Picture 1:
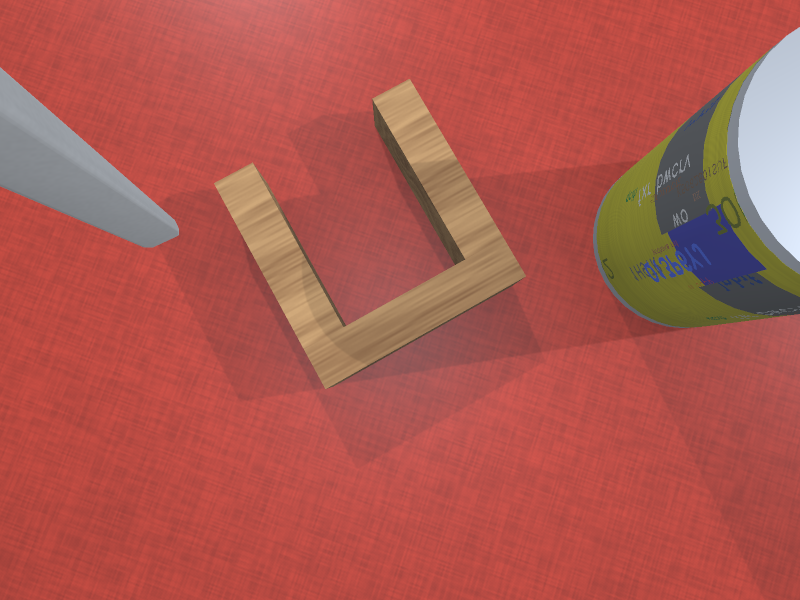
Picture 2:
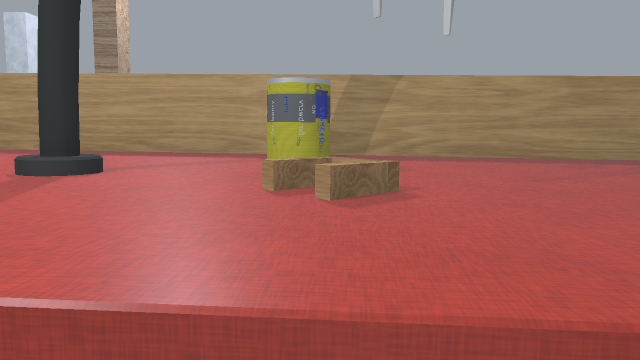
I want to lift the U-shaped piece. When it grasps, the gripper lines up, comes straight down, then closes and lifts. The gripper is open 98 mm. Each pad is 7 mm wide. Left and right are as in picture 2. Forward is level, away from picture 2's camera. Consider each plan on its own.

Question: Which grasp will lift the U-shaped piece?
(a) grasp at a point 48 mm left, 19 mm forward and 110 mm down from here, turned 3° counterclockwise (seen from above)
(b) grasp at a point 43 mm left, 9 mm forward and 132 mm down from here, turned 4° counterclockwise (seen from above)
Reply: (b)
